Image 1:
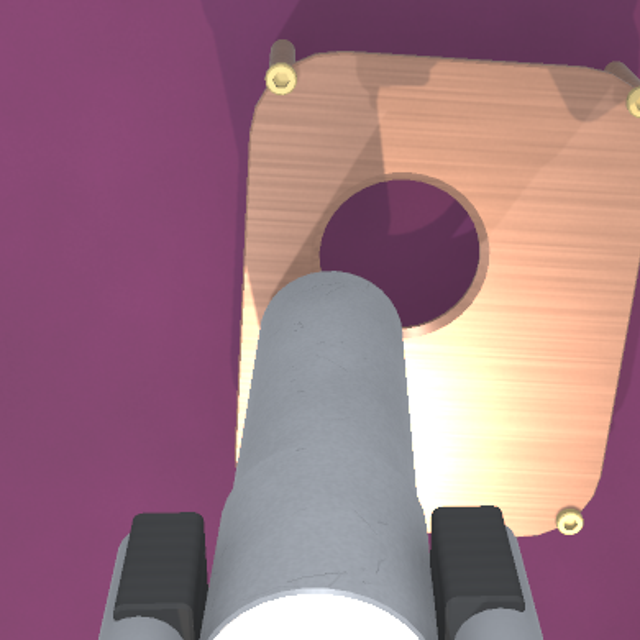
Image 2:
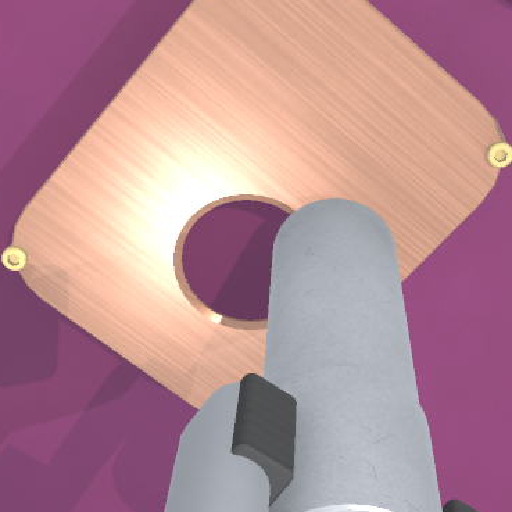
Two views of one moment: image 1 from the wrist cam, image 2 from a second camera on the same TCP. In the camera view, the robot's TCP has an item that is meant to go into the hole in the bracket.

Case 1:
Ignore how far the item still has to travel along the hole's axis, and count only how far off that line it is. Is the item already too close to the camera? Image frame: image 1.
No
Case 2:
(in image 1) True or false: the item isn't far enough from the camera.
False
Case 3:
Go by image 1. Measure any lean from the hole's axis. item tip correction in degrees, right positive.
-2
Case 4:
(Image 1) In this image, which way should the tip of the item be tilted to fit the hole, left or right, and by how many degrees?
Left, 2 degrees
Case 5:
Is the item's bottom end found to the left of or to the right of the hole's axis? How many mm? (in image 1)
Left, 15 mm
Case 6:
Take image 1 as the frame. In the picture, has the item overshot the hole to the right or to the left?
It has overshot to the left.
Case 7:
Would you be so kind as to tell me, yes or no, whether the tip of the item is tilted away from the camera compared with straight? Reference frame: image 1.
Yes
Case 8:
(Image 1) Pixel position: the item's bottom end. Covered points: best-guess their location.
(331,334)
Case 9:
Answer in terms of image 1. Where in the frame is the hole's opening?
(400,258)
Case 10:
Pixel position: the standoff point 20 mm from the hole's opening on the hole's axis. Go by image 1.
(407,298)
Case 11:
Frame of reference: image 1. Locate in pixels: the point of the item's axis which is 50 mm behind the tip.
(326,453)
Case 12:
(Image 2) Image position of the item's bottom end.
(334,251)
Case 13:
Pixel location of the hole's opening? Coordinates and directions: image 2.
(248,264)
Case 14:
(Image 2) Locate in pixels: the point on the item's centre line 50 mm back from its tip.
(338,364)
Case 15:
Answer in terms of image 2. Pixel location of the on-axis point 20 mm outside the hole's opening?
(242,301)
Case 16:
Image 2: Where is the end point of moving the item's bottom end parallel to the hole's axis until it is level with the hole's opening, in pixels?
(334,248)
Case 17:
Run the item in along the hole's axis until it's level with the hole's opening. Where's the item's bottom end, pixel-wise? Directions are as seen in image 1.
(330,330)
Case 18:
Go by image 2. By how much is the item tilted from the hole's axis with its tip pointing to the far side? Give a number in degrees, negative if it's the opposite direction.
-2
